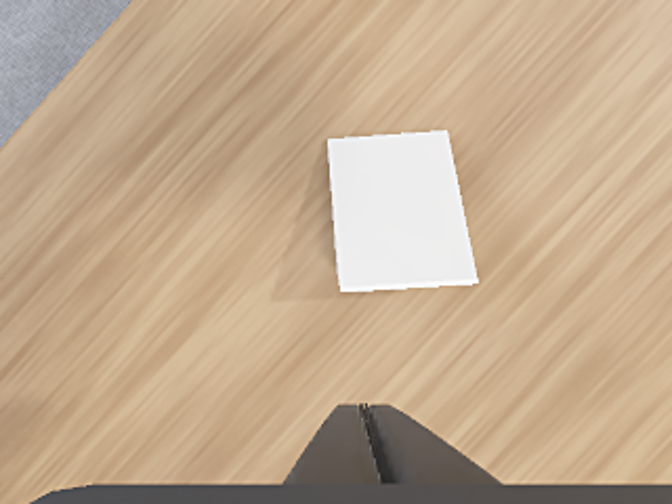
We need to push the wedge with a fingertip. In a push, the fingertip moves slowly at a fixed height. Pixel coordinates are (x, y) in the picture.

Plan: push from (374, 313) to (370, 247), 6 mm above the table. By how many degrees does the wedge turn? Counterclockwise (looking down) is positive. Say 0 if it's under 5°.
-8
